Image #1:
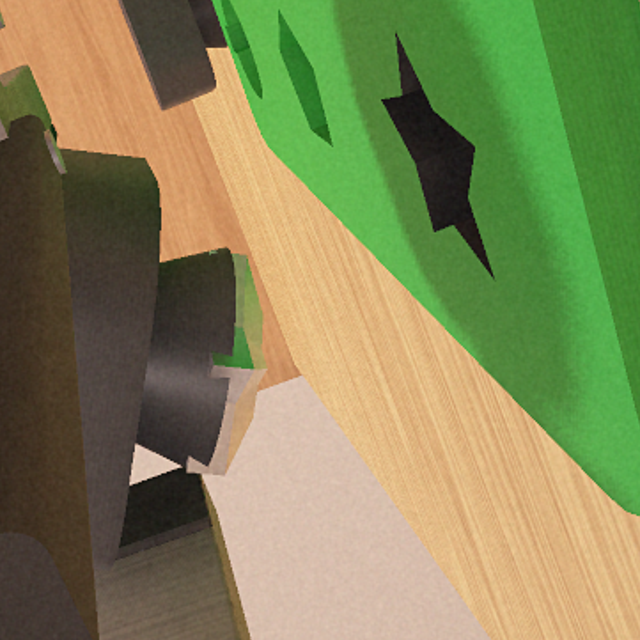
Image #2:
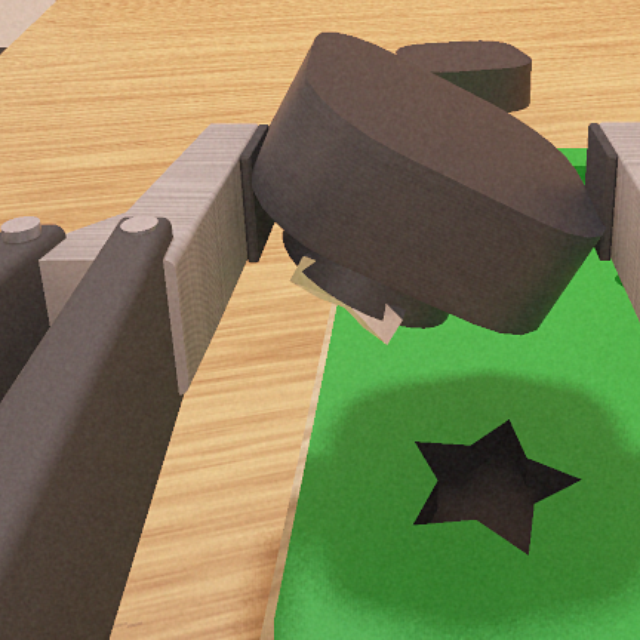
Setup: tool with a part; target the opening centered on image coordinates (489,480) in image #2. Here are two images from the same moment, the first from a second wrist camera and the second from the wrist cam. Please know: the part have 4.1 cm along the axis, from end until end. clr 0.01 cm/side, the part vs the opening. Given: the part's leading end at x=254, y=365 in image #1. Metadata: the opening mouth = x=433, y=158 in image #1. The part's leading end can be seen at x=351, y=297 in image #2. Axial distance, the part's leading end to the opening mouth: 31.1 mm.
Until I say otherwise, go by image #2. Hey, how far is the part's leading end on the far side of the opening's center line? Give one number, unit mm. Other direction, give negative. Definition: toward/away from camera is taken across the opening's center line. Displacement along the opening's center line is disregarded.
+14.7
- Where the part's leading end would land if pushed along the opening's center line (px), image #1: x=445, y=294
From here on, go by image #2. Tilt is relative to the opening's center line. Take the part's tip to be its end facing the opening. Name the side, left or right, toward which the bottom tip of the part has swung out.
left
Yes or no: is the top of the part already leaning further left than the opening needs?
no
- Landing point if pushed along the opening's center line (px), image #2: x=356, y=428
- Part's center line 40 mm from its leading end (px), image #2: x=452, y=128
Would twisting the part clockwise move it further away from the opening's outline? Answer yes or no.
No
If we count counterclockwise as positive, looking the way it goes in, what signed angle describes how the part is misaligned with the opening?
3.6°
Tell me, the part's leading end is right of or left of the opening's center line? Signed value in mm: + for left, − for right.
+26.2
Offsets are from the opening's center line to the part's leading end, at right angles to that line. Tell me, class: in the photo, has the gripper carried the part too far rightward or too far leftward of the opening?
It has carried it too far leftward.
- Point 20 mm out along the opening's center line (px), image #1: x=288, y=214
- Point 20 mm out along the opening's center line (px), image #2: x=491, y=392
